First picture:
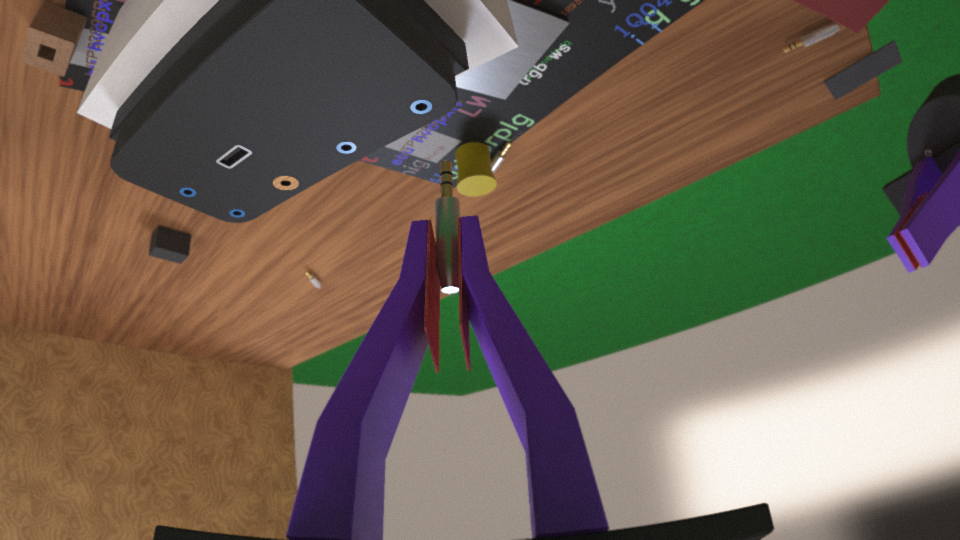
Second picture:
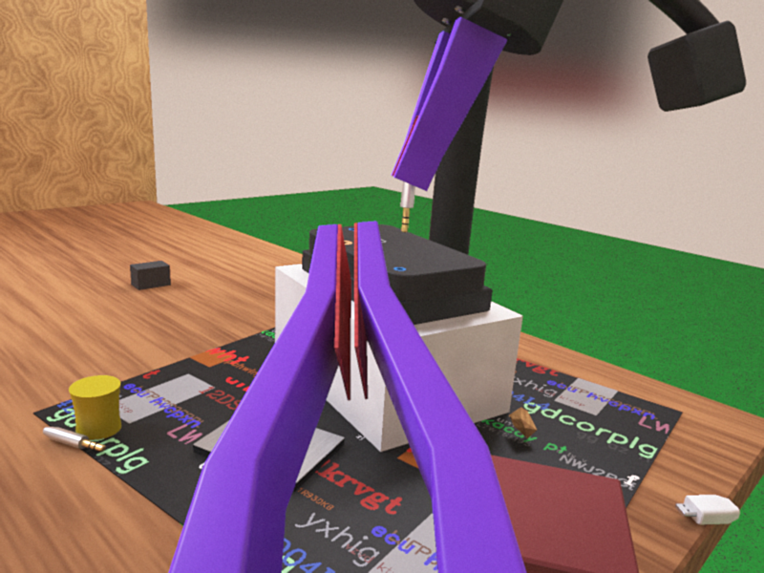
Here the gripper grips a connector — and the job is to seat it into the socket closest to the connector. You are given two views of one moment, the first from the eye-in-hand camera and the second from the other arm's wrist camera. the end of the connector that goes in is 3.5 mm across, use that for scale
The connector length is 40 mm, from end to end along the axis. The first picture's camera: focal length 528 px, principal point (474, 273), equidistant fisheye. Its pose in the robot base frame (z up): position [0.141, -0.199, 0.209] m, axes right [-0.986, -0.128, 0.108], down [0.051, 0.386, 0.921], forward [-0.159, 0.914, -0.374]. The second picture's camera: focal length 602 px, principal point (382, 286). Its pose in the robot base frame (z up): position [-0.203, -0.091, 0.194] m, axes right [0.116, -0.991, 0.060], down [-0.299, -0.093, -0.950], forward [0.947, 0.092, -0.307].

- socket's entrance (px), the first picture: (421, 106)
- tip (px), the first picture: (445, 162)
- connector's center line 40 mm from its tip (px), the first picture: (450, 288)
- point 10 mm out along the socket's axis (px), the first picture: (423, 131)
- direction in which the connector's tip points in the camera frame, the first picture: [-0.05, -0.91, 0.40]
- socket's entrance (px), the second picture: (399, 269)
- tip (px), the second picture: (404, 232)
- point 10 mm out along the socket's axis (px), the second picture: (400, 252)
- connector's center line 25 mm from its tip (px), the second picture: (408, 186)
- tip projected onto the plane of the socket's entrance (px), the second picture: (401, 272)
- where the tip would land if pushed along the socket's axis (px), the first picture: (440, 103)
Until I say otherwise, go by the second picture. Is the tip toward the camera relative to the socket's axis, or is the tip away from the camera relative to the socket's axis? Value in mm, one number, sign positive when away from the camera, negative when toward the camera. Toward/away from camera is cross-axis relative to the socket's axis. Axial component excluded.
-6.0
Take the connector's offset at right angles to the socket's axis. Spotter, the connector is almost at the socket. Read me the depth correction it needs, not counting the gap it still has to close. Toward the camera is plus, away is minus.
-6.0 mm
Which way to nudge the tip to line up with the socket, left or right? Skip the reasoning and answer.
left
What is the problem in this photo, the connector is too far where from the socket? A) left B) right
B
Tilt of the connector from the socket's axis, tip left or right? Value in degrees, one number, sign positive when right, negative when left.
-1
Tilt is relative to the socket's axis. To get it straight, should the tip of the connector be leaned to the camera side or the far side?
Lean it 3° to the far side.
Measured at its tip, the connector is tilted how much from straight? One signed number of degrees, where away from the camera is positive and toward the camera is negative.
-3°
